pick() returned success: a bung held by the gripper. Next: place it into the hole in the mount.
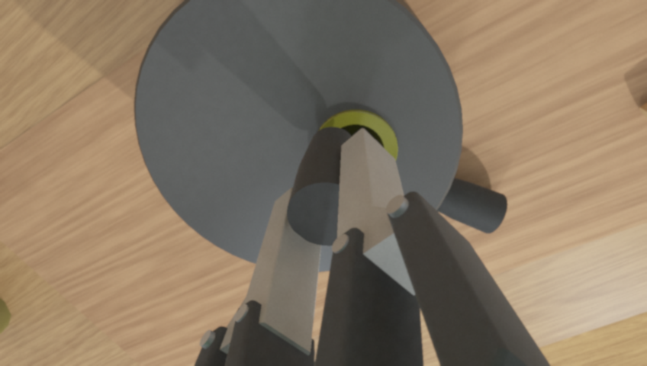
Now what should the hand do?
Swing the bung's rear end 3.8 degrees nearer to the camera, pivoting on its leading end. Move the bung 9.2 mm to the right and 3.7 mm further from the camera. Then slide it straight in.
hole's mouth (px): (355, 151)
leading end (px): (332, 147)
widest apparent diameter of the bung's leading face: 45 px
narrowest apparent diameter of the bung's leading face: 39 px
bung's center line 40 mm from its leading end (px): (326, 208)
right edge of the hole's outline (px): (384, 154)
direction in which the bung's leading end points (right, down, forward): [0.06, -0.55, 0.83]
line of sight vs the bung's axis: 28.5 degrees
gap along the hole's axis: 6.1 mm
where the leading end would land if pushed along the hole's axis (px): (333, 140)
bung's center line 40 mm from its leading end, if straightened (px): (323, 201)
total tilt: 4.1 degrees
